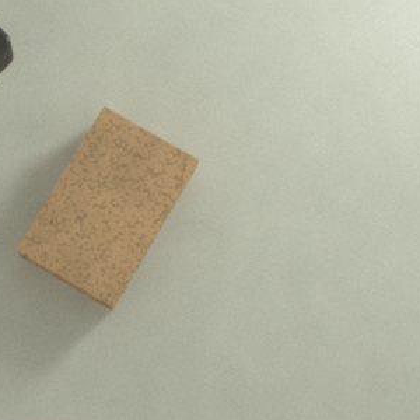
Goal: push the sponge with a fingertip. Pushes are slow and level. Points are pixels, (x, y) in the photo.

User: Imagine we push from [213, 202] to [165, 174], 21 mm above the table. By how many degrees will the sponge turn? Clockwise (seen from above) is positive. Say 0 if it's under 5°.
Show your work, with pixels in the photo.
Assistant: In the photo, it goes mostly left.
The center of mass is at [108, 209].
The push's line passes above the center of mass.
Pushing left, above the center of mass, turns it counterclockwise.
Answer: -13
